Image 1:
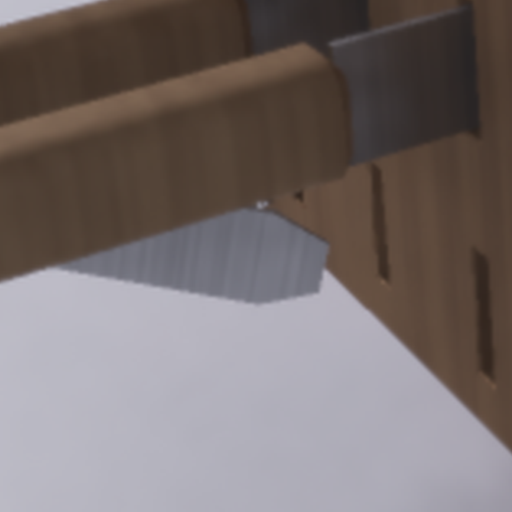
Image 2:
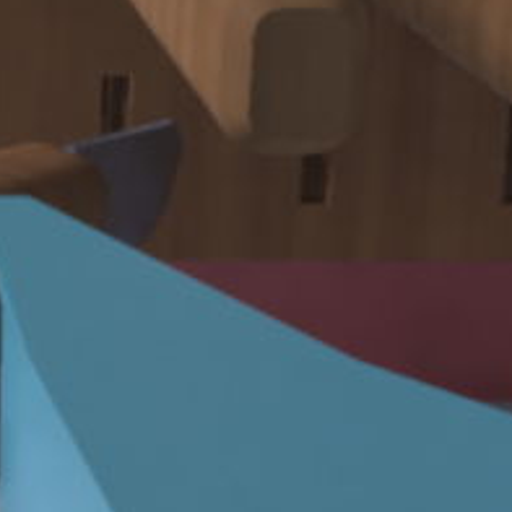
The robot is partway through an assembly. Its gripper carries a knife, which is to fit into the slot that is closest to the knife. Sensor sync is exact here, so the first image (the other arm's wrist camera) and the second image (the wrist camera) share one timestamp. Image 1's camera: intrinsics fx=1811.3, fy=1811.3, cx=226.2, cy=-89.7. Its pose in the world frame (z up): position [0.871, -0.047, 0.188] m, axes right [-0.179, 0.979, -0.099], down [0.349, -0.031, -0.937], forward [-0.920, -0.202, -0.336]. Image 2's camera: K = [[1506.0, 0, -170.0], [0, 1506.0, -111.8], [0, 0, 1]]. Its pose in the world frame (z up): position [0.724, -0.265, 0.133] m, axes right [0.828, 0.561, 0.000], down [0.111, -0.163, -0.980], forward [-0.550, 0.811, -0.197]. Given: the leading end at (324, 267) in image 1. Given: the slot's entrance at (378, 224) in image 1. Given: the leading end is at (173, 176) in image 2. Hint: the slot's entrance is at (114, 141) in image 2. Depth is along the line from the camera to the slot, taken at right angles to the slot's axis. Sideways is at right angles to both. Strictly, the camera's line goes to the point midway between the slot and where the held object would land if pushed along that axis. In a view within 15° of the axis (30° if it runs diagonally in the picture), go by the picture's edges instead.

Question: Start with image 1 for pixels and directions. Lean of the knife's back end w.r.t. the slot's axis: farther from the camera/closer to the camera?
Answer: Farther
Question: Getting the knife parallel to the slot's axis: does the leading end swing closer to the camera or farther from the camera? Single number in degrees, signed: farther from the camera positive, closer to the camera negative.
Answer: 18
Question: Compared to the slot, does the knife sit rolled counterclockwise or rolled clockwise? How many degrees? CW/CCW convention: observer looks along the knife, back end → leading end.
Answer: Clockwise, 12°
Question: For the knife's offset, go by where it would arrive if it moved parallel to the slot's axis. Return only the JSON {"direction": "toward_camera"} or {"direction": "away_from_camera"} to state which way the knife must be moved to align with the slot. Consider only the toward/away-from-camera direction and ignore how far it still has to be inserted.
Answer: {"direction": "away_from_camera"}
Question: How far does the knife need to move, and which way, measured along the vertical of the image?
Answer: 3 mm toward the top
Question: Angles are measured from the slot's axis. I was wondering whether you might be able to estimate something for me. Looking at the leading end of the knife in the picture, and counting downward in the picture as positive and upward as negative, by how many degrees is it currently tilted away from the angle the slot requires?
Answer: +27°
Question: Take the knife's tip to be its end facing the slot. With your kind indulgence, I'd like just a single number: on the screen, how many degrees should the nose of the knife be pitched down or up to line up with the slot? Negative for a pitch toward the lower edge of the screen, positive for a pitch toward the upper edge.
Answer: +27°
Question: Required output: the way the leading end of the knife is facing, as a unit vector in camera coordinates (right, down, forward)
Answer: [0.99, 0.16, -0.05]
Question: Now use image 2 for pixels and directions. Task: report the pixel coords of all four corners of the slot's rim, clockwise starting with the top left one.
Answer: (103, 76), (130, 76), (125, 205), (98, 205)
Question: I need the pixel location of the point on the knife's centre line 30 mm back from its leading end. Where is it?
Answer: (99, 203)
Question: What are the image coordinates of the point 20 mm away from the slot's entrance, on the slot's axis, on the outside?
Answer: (143, 199)
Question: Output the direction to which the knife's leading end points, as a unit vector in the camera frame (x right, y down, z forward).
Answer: [0.48, 0.06, 0.87]
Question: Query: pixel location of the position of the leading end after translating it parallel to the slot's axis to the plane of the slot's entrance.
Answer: (154, 143)
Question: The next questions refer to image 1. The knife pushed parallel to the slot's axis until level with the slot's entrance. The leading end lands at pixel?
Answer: (398, 243)
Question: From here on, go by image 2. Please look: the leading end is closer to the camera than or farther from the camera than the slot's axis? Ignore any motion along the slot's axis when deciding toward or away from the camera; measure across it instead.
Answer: Farther
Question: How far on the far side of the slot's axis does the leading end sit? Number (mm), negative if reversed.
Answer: 3
